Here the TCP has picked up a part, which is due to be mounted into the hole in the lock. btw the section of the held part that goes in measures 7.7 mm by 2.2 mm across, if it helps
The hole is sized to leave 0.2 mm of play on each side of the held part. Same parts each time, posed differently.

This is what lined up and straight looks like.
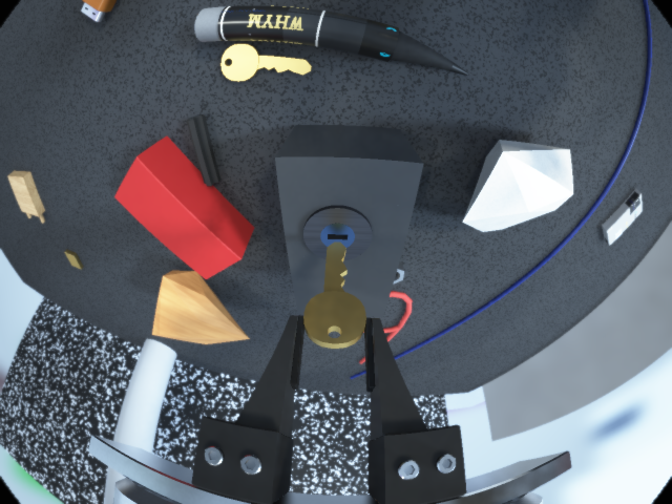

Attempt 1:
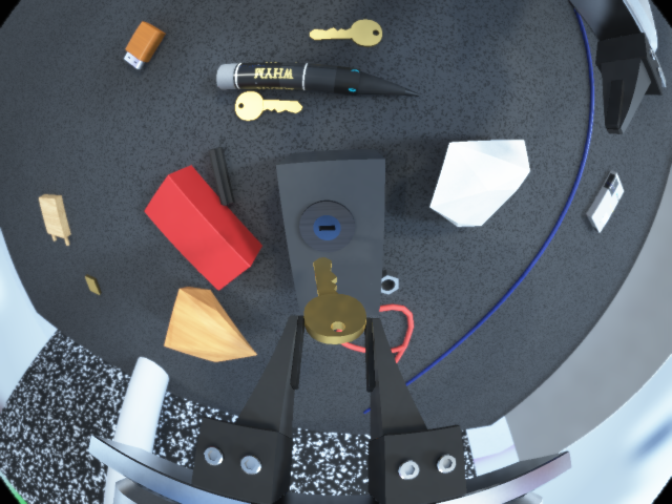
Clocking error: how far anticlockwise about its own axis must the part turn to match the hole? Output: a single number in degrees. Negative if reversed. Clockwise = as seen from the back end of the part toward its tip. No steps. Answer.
5

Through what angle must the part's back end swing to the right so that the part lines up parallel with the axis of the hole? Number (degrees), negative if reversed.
-11

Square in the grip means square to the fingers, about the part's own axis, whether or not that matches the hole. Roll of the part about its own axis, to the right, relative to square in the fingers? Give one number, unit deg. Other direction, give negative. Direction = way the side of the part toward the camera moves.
0

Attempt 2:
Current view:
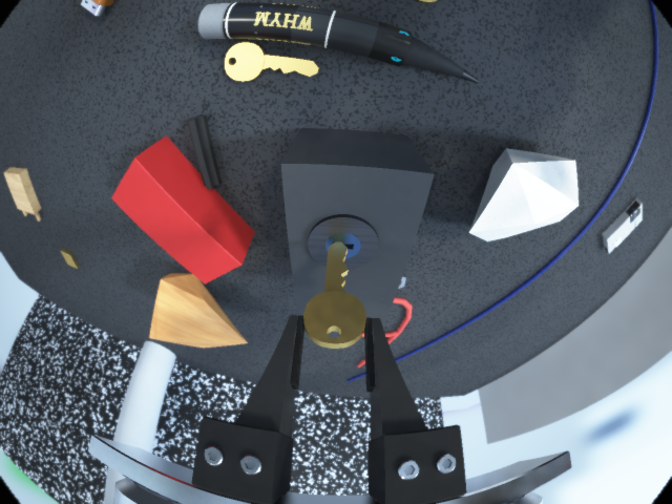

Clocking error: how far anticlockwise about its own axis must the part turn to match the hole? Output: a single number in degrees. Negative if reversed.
-1

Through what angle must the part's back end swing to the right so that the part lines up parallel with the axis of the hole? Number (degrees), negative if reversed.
1

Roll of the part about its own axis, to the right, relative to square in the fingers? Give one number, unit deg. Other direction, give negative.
0

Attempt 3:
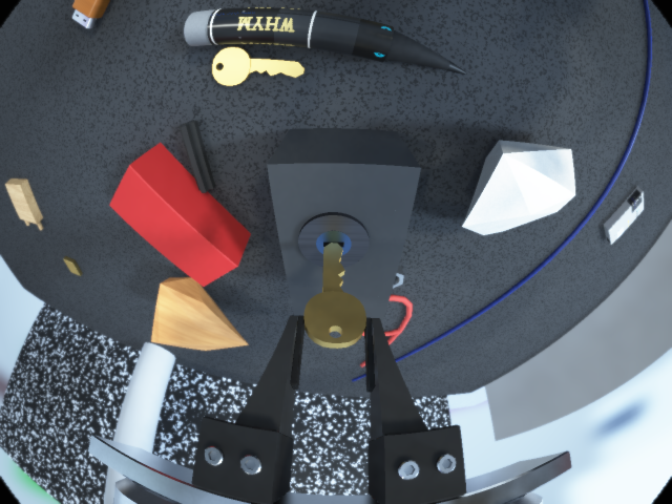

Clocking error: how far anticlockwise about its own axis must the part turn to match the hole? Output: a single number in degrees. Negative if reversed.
4

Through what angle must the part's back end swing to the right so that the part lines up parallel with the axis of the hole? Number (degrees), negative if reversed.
-2

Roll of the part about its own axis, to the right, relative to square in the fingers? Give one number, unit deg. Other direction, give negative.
3
